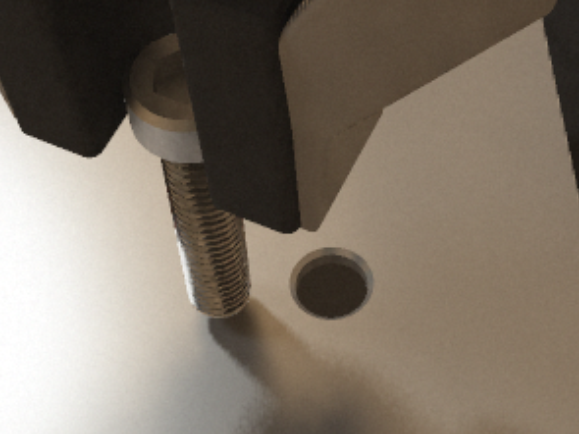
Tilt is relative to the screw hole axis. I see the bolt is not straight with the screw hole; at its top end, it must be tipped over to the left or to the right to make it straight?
It must be tipped to the left.
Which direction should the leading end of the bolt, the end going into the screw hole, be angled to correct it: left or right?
right
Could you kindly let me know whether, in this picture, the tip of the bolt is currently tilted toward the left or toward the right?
The tip is tilted toward the left.
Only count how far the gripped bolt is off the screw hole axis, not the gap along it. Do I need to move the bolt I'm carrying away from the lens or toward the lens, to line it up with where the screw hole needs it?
I need to move it away from the lens.
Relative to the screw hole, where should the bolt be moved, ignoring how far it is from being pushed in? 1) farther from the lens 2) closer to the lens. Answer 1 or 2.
1
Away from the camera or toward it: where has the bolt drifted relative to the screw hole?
Toward it
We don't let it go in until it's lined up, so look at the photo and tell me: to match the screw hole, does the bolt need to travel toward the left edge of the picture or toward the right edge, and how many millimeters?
Toward the right edge, 14.2 mm
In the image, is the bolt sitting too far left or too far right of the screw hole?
Left
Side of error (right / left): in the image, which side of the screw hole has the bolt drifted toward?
Left
